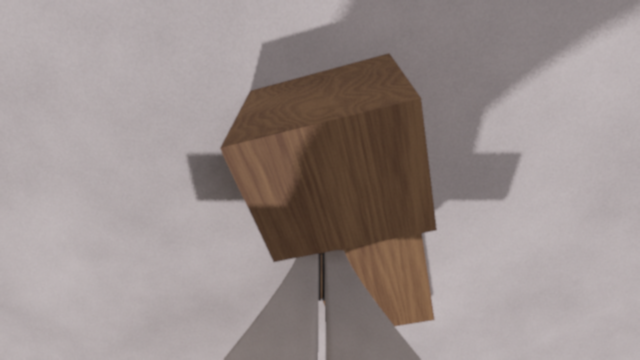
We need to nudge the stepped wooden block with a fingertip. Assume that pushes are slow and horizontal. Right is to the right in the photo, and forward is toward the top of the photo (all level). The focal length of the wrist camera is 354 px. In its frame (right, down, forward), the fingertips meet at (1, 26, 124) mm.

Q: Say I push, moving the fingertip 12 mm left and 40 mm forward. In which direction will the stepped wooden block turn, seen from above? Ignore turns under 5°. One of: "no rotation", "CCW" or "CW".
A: CW

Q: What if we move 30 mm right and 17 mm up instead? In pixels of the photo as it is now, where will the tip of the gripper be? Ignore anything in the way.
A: (419, 295)

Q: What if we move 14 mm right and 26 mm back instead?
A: (358, 304)

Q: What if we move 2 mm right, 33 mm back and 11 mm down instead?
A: (325, 293)
